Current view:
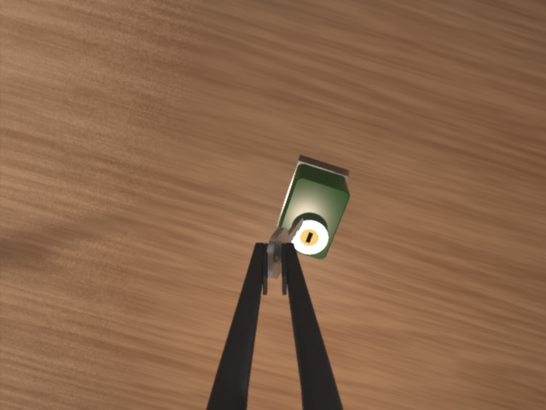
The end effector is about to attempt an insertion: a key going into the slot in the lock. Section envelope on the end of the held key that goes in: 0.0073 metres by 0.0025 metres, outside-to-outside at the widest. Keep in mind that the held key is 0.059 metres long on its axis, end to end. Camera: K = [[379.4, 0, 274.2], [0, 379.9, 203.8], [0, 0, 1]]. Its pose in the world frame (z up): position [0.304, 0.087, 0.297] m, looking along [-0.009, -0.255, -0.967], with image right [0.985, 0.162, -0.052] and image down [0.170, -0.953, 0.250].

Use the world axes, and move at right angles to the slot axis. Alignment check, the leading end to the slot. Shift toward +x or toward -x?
+x
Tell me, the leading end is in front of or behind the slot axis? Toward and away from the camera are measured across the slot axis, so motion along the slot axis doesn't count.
in front
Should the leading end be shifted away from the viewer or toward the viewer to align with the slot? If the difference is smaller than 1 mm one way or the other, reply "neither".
away
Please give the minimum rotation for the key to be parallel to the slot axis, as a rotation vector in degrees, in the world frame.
[-3, 15, 2]
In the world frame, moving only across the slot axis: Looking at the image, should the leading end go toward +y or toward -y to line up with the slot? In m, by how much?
0.0124 m -y
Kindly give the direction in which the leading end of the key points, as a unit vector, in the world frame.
[0.28, 0.17, -0.95]
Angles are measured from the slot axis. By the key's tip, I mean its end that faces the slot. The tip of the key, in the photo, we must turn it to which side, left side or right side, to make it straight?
left
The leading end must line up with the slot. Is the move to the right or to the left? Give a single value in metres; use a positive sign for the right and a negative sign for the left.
+0.0055
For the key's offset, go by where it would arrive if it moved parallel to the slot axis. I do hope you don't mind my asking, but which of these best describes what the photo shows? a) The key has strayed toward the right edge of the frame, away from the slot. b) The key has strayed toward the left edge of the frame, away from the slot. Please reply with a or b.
b
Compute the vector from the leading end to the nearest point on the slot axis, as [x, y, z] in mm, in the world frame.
[7.5, -12.4, -1.4]
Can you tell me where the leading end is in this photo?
[301, 220]
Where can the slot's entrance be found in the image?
[309, 237]
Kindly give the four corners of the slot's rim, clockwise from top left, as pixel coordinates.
[309, 231], [313, 233], [309, 243], [305, 241]
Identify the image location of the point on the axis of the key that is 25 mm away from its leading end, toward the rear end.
[289, 236]
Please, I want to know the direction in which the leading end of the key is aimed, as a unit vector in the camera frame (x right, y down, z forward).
[0.35, -0.35, 0.87]
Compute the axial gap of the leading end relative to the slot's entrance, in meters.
0.0028
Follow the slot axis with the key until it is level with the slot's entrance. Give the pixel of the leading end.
[301, 219]
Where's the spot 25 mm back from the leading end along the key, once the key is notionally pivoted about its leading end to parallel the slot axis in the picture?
[300, 237]
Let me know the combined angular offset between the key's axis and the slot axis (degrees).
15
